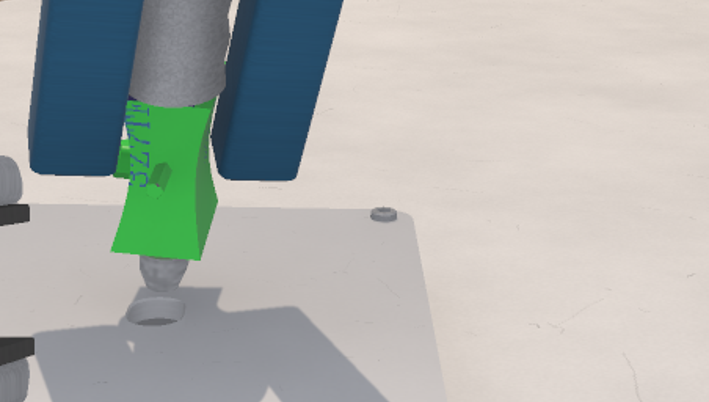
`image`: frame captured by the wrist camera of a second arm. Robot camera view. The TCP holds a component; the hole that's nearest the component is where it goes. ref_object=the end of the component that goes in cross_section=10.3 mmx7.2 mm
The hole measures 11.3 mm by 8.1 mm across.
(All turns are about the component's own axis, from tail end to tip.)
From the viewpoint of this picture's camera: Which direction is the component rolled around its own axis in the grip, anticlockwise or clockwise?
Clockwise
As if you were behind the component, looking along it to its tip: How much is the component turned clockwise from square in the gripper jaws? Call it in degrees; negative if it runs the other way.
+17
